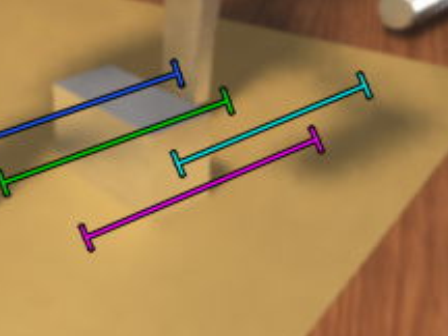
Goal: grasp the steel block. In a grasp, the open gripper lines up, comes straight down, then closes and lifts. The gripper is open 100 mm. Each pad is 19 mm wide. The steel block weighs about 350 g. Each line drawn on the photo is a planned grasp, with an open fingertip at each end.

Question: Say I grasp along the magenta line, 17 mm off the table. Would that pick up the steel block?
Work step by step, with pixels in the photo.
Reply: Open fingertips: (86, 237) and (316, 139)
Way in: clear.
Between the pads: nothing. They close 6 mm to the side of it.
Answer: No
